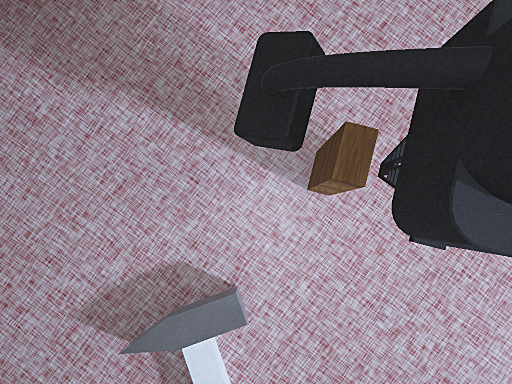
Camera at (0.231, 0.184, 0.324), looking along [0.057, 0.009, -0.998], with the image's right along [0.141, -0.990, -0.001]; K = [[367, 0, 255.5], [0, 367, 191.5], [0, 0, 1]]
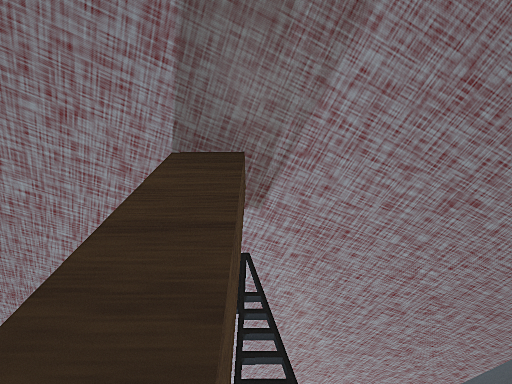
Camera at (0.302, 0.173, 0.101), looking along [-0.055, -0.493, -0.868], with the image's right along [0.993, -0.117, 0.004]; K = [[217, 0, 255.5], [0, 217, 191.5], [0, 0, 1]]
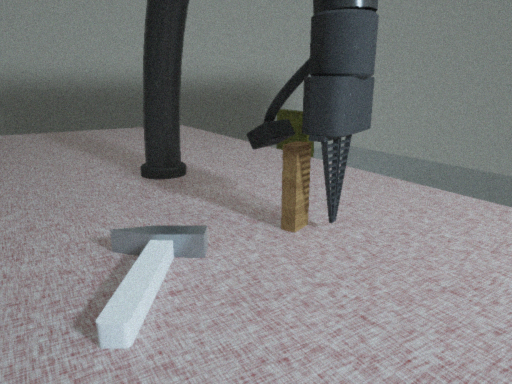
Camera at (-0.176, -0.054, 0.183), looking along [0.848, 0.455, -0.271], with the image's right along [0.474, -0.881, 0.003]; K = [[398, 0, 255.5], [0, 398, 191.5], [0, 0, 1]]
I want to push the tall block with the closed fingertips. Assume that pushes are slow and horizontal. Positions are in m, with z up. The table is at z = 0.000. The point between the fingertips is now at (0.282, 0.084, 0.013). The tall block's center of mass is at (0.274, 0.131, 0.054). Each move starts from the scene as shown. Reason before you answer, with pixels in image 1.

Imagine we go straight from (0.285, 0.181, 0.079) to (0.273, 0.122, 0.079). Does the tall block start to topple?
Center of mass: (335, 165)
Path: (272, 134) to (357, 165)
The push is 0.079 m up, and the edge of the base is 0.010 m past the center of mass.
Tipping takes table friction over about 0.1, and most tables have more.
Answer: Yes

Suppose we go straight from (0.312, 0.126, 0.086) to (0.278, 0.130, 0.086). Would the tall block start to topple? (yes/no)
Center of mass: (335, 165)
Path: (360, 103) to (347, 153)
The push is 0.086 m up, and the edge of the base is 0.018 m past the center of mass.
Tipping takes table friction over about 0.2, and most tables have more.
Answer: yes

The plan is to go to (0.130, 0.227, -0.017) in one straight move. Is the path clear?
Path of the gripper's tip: (381, 170) to (194, 316)
Height above the table: 0.013 m to -0.017 m
After 0.055 m, a finger hits the tall block at (364, 186).
Answer: No.

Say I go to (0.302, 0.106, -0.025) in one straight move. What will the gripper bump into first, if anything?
Path of the gripper's tip: (381, 170) to (347, 151)
Height above the table: 0.013 m to -0.025 m
After 0.018 m, a finger hits the table at (366, 161).
Answer: The table

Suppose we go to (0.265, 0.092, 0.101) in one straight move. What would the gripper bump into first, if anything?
Path of the gripper's tip: (381, 170) to (414, 179)
Height above the table: 0.013 m to 0.101 m
Nothing is in the way.
Answer: Nothing
